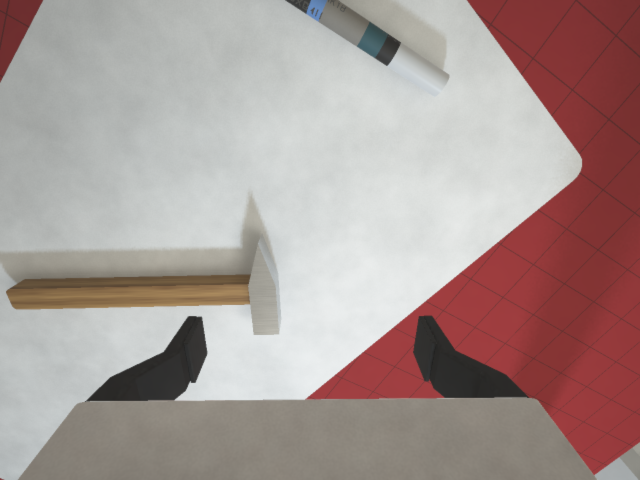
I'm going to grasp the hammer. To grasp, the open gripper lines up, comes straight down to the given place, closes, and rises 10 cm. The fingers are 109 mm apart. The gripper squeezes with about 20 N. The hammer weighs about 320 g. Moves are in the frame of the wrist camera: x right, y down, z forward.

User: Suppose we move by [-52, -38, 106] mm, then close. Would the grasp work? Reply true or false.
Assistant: true

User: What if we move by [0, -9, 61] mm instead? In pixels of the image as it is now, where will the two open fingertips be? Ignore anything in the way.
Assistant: [235, 297] and [390, 296]

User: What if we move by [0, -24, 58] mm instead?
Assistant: [234, 276] and [391, 276]

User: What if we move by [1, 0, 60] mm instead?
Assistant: [236, 310] and [392, 310]

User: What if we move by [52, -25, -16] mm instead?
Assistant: [305, 291] and [534, 291]
